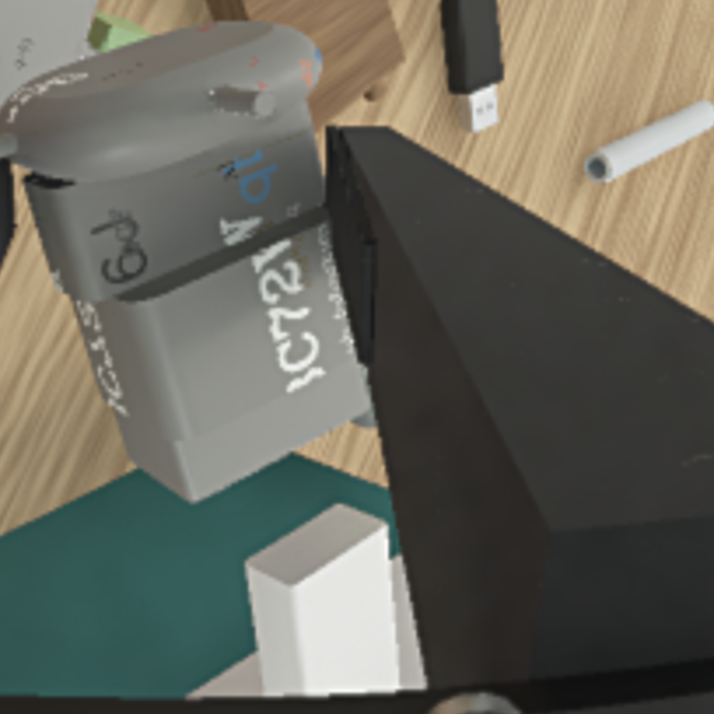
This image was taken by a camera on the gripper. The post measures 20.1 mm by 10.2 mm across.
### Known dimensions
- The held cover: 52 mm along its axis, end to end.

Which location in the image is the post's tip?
(316, 543)
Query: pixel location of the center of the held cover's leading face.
(248, 435)
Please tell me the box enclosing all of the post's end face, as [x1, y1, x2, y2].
[241, 502, 389, 587]
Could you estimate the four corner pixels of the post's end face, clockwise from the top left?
(241, 562), (338, 502), (389, 523), (292, 587)
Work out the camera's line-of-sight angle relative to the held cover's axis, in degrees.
63°
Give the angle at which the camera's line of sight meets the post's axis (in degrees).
56°
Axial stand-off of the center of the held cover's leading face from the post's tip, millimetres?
23.3 mm
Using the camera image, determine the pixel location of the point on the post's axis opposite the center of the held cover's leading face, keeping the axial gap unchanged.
(300, 404)
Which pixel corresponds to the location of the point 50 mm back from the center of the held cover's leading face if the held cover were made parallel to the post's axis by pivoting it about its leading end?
(199, 65)
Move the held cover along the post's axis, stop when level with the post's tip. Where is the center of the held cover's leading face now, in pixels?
(268, 577)
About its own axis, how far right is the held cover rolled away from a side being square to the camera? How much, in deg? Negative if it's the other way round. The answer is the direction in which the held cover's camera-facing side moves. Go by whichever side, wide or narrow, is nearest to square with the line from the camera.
25
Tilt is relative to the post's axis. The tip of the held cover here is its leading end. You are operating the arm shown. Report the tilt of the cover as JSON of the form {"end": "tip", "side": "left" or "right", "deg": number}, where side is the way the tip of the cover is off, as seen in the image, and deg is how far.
{"end": "tip", "side": "right", "deg": 7}
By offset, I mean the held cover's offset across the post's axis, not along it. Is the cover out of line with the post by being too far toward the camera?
Yes
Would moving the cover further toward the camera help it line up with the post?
No
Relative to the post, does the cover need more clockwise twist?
No.
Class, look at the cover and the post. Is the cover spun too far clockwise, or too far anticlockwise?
clockwise
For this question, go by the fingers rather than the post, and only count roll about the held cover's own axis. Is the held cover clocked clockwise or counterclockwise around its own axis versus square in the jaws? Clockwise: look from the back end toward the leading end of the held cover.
Counterclockwise
